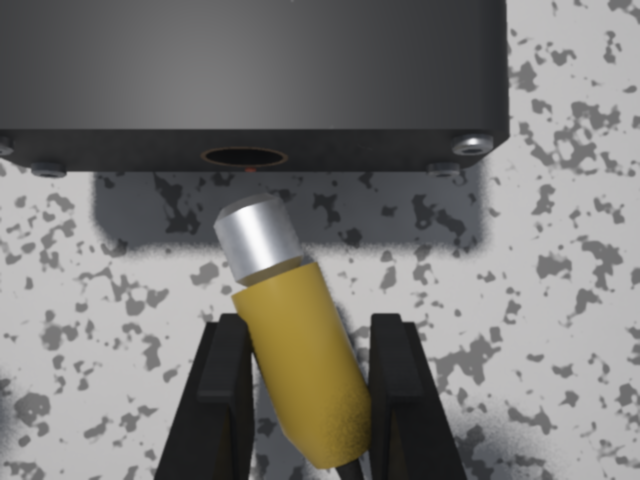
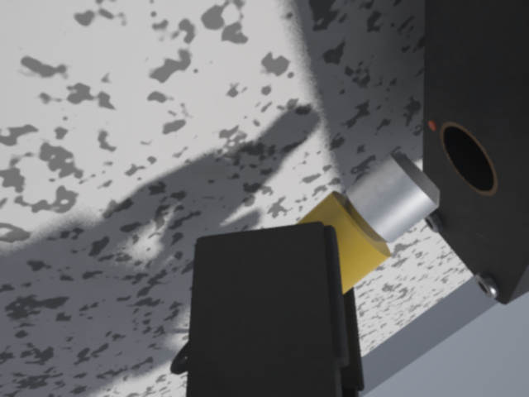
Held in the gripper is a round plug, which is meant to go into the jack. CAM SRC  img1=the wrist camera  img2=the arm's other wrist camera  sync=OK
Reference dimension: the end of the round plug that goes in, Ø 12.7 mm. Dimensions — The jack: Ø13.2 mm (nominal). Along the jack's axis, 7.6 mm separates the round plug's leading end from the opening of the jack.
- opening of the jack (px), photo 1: (244,157)
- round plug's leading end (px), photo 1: (244,203)
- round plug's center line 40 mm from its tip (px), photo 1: (331,423)
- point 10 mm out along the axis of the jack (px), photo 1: (244,215)
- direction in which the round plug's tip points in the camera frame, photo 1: [-0.37, -0.93, 0.08]
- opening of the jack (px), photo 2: (467,158)
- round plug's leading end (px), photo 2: (422,172)
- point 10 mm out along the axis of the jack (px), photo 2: (417,188)
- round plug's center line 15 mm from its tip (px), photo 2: (357,226)
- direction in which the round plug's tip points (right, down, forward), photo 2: [0.69, -0.65, -0.31]
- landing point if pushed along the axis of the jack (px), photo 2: (459,150)
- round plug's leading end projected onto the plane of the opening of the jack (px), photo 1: (244,160)

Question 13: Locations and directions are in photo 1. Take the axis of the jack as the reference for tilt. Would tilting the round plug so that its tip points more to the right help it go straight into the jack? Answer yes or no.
yes

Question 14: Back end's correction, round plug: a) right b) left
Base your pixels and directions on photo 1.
b

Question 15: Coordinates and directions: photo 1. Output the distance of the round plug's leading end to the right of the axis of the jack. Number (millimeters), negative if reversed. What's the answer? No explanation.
0.1

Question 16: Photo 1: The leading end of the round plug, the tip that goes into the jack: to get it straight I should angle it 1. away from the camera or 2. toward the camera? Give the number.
2

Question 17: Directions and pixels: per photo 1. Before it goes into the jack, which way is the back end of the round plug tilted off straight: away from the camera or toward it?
The back end is tilted 3° toward the camera.

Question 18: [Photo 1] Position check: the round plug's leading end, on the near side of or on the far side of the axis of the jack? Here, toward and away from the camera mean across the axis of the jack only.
far side

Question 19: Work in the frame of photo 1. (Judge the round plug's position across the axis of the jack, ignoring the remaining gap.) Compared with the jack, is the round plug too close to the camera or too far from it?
Too far

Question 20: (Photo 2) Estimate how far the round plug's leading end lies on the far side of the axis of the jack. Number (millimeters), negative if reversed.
0.8

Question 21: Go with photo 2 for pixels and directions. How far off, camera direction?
0.8 mm too far from the camera.
